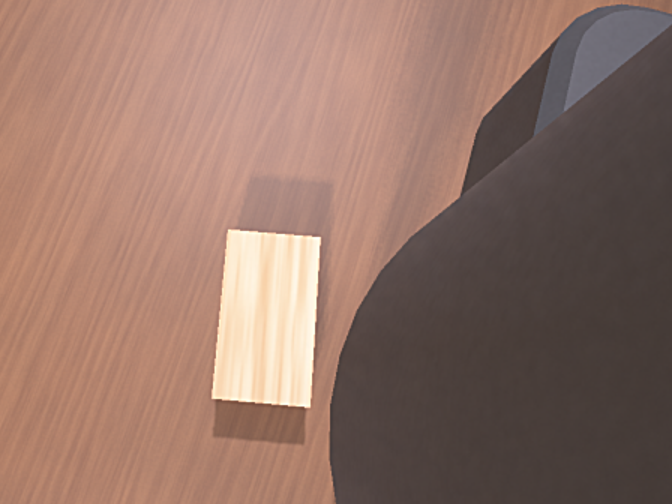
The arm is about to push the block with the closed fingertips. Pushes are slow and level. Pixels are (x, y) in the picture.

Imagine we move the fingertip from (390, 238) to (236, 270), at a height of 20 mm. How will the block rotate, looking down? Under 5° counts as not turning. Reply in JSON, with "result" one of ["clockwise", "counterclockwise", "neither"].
{"result": "counterclockwise"}
